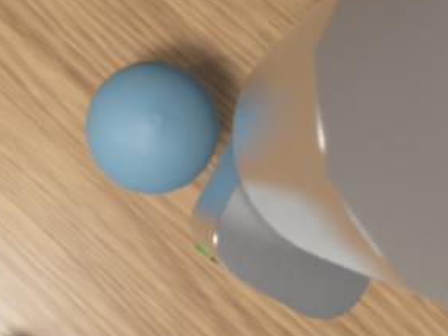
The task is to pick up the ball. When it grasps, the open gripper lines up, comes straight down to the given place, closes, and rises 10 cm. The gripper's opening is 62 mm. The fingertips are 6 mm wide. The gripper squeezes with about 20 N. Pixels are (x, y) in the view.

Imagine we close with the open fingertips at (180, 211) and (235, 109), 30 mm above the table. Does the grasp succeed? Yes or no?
No
